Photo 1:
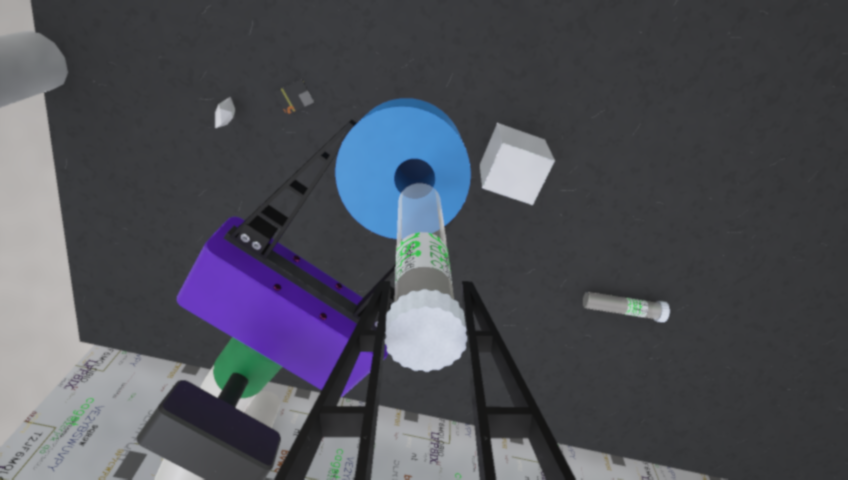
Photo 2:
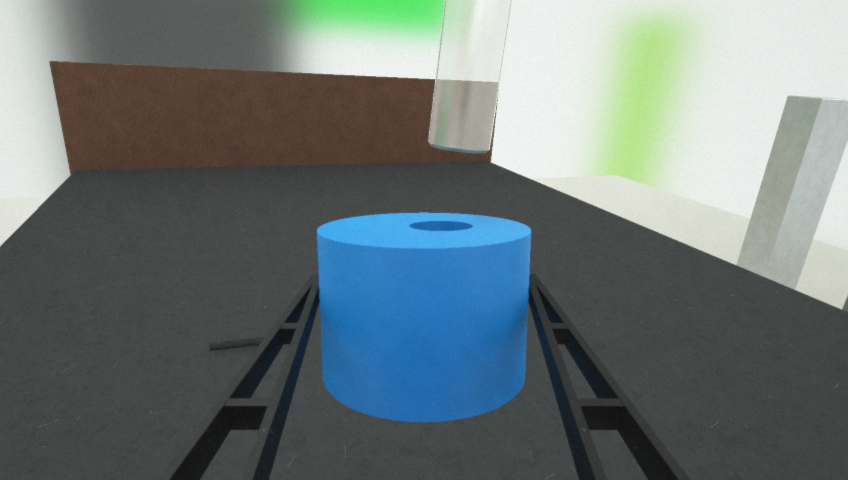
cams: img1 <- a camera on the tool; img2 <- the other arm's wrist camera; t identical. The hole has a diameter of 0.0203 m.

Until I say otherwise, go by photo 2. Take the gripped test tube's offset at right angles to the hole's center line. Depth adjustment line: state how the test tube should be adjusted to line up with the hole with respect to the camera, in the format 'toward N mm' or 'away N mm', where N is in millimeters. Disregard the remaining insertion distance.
away 2 mm
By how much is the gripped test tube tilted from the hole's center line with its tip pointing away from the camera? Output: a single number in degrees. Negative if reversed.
5
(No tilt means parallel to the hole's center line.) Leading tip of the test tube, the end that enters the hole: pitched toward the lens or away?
Away
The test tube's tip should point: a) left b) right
b
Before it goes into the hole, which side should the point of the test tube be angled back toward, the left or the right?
It should be angled back toward the right.
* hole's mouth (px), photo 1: [414, 178]
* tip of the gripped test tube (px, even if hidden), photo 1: [419, 202]
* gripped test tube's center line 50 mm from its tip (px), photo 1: [422, 260]
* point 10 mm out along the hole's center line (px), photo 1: [414, 183]
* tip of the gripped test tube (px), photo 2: [458, 148]
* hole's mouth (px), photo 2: [440, 225]
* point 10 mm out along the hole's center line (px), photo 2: [441, 194]
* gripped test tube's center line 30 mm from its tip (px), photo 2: [472, 44]
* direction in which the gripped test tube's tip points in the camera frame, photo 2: [-0.12, 0.95, 0.29]
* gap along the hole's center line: 24 mm
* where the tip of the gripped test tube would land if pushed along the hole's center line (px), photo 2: [457, 226]
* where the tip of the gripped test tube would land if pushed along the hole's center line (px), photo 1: [420, 188]
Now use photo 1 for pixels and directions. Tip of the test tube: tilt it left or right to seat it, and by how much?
Right by 2°
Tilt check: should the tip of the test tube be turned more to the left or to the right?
right
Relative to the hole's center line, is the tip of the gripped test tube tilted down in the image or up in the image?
up
